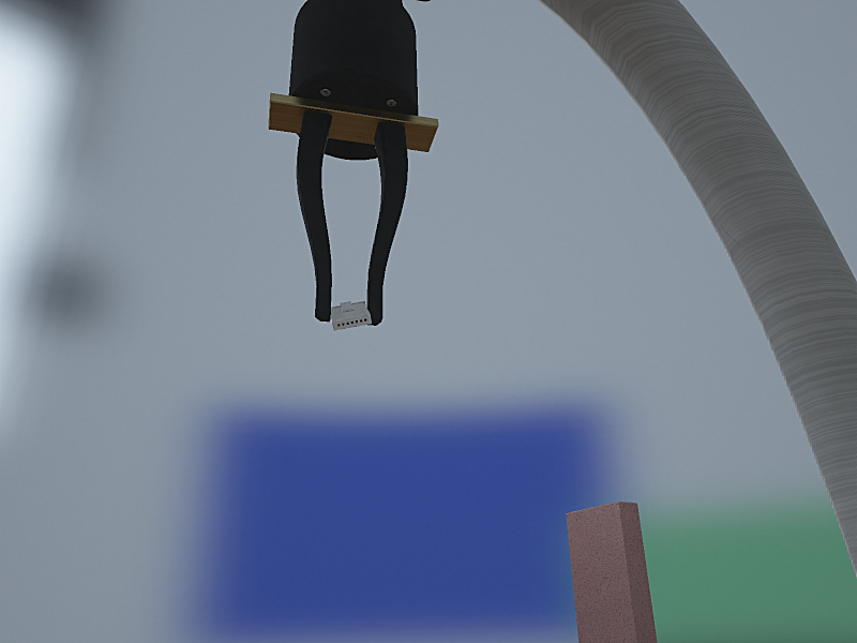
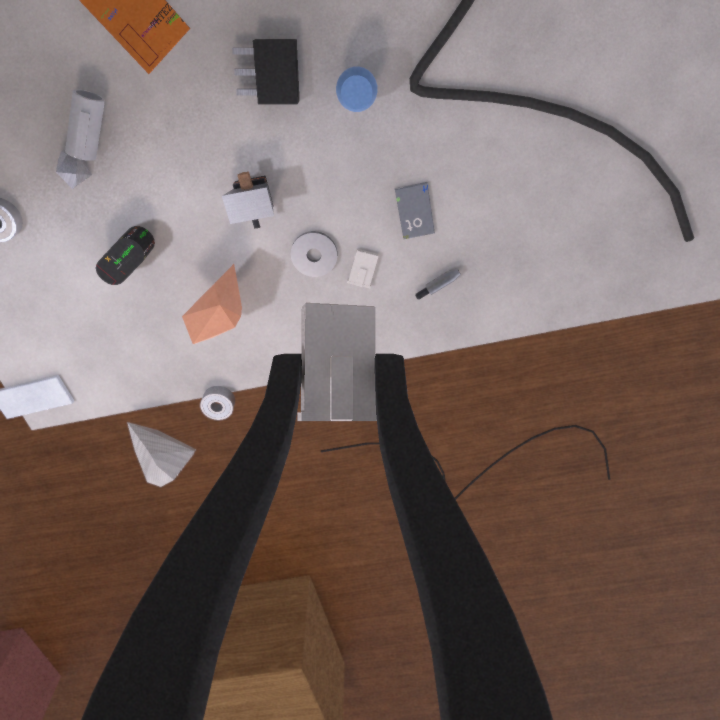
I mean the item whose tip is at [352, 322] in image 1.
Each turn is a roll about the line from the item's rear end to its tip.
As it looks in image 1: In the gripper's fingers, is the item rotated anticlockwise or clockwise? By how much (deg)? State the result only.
anticlockwise, 16°

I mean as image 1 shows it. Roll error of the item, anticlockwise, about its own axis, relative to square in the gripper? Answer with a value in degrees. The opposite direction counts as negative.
+16

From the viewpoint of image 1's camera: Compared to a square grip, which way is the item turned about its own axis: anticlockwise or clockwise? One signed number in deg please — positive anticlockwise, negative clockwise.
+16
